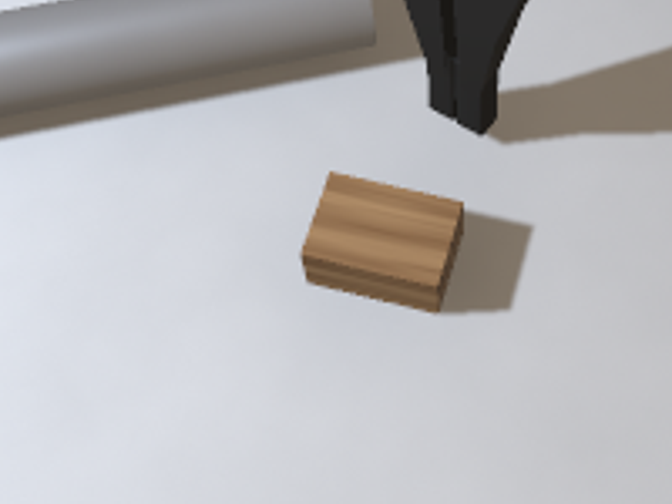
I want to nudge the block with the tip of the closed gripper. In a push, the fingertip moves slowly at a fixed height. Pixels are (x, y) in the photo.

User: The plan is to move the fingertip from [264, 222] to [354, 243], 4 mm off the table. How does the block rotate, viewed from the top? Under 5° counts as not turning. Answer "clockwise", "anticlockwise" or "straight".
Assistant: straight
